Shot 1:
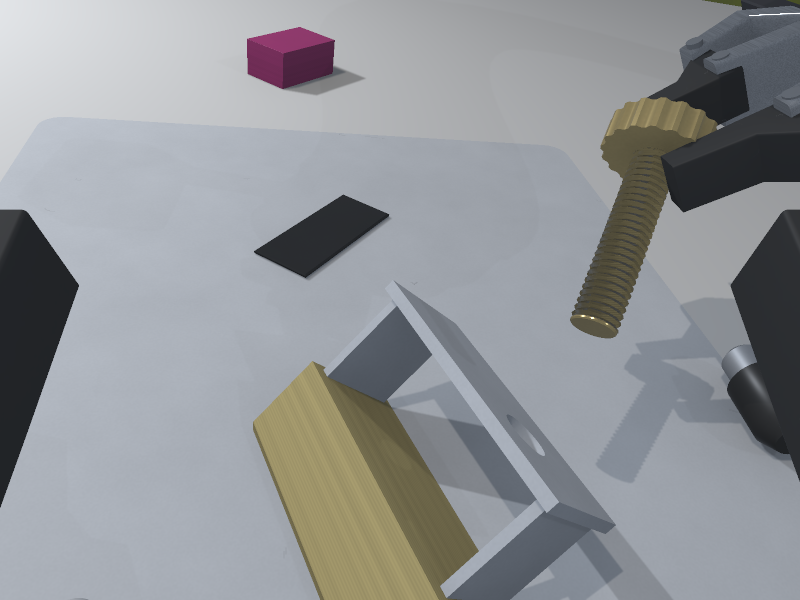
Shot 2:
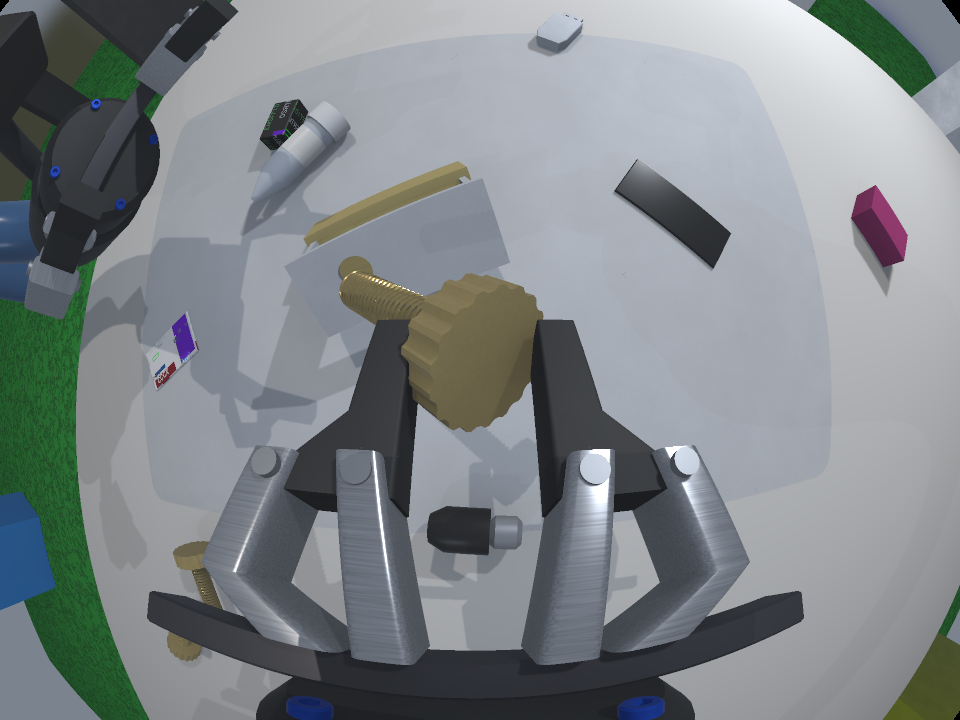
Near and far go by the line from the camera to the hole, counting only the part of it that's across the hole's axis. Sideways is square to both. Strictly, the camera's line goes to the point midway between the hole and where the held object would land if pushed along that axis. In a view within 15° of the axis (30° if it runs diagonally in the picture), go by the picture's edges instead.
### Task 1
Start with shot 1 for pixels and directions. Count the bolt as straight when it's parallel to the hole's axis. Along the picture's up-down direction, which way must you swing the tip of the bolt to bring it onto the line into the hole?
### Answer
Upward

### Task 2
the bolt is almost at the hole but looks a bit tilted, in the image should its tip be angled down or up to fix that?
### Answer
its tip should be angled up.

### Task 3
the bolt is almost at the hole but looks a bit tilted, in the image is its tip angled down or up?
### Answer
its tip is angled down.

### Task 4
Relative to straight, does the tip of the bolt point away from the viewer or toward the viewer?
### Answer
toward

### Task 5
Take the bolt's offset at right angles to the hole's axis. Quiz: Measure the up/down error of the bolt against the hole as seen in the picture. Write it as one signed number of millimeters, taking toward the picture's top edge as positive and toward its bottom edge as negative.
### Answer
+7.7 mm

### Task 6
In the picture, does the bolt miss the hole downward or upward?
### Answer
It misses upward in the picture.

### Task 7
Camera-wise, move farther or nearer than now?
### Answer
Farther

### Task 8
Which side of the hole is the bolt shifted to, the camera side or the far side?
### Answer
The camera side, 1.3 mm.
